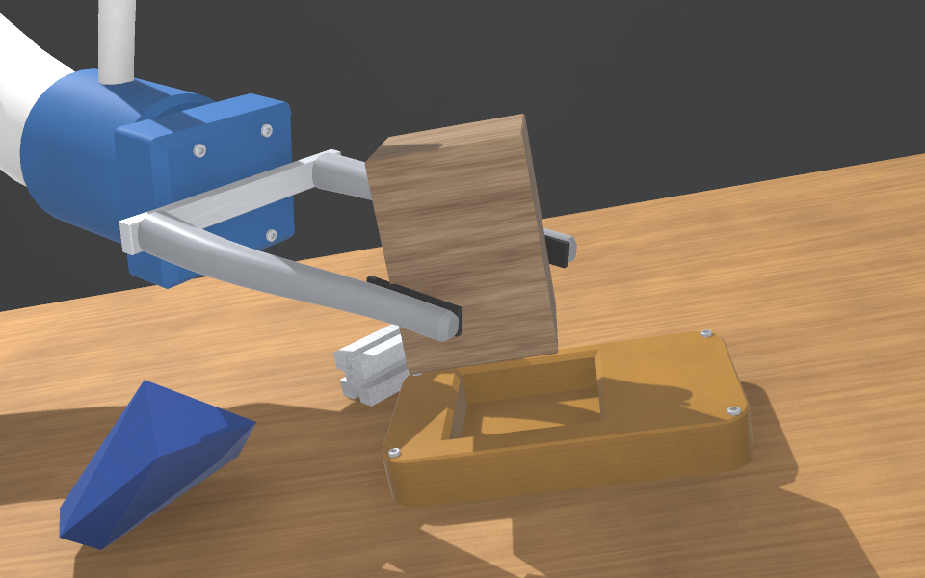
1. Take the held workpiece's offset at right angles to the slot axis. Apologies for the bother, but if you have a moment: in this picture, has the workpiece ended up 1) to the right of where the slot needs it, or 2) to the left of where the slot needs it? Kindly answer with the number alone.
2
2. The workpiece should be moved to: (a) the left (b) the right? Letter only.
b
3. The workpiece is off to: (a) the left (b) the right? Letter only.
a
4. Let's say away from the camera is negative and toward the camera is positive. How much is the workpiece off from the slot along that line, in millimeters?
+9.4 mm
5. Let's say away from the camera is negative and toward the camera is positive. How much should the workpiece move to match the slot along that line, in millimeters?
-9.4 mm
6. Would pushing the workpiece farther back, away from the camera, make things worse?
No
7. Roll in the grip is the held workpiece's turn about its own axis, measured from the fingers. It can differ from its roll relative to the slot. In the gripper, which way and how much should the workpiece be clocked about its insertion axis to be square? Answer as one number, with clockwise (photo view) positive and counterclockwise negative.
31°
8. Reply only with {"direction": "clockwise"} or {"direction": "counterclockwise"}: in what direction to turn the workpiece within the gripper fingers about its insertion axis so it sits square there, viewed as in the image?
{"direction": "clockwise"}
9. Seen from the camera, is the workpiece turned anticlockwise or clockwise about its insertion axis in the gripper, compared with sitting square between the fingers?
Anticlockwise
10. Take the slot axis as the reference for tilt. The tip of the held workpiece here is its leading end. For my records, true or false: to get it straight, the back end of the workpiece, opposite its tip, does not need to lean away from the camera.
True
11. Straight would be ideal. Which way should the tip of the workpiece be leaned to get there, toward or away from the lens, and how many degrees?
Away from the lens, 4°
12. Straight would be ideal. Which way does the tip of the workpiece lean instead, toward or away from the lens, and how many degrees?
Toward the lens, 4°
